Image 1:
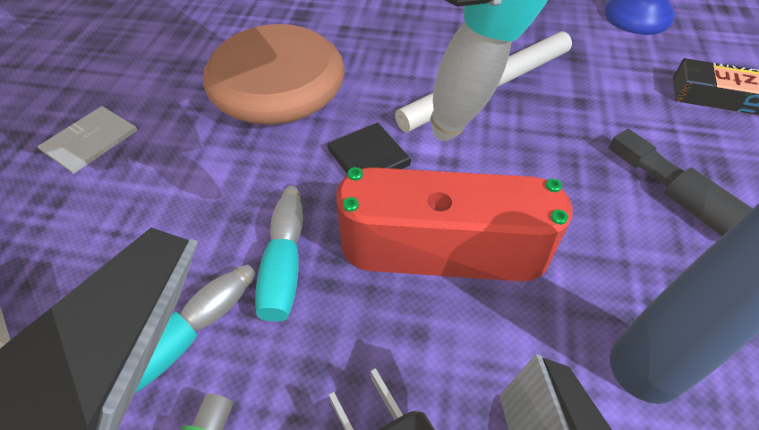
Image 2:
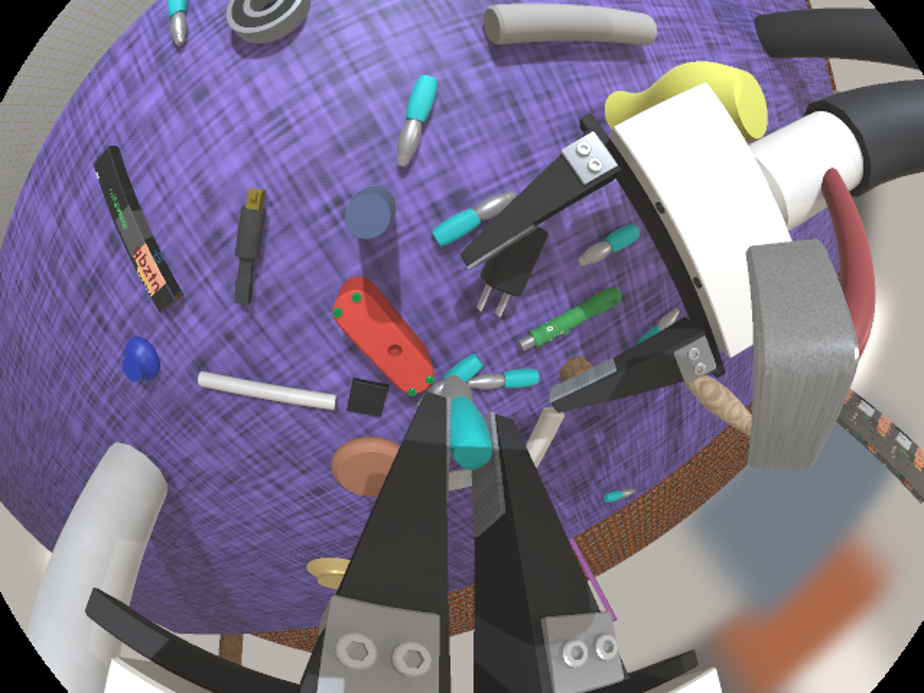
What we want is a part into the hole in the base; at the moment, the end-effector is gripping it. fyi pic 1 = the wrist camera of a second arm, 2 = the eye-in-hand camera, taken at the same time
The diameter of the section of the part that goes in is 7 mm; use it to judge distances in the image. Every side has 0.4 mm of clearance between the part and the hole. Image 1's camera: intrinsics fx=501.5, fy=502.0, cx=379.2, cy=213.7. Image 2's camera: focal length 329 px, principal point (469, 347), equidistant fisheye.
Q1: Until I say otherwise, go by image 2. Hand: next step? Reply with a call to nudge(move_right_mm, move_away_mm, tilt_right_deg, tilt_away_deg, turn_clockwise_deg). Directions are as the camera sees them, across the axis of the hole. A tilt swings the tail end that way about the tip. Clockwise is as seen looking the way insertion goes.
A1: nudge(-23.0, 7.2, 4, 12, 0)
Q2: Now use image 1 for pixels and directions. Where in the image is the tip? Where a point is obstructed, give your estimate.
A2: (442, 133)
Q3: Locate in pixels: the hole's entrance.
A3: (439, 201)
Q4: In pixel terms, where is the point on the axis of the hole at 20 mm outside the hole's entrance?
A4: (445, 156)
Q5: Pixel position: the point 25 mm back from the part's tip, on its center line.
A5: (489, 28)
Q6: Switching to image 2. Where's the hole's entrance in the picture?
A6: (394, 350)
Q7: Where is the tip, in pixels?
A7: (452, 380)
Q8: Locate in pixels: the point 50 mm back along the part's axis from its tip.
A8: (471, 449)
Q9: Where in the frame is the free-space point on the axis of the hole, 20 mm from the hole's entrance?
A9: (396, 369)
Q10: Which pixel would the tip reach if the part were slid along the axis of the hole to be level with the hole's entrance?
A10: (434, 329)
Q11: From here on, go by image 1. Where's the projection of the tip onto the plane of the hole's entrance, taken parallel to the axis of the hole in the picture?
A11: (425, 265)
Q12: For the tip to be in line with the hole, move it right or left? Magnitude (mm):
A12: right, 2 mm
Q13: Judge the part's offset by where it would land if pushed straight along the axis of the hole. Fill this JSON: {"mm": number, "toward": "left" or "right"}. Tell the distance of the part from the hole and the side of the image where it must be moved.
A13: {"mm": 2, "toward": "right"}
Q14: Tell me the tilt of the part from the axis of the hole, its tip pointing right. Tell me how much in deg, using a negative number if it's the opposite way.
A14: -13
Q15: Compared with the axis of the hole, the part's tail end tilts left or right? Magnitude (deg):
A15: right, 13°
